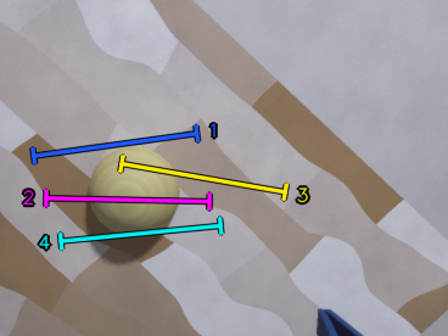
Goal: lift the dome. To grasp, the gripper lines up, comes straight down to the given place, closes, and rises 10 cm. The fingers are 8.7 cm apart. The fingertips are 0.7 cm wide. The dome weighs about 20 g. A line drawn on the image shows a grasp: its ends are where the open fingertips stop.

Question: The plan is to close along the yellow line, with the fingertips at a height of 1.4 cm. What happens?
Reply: A finger hits the dome on the way in.
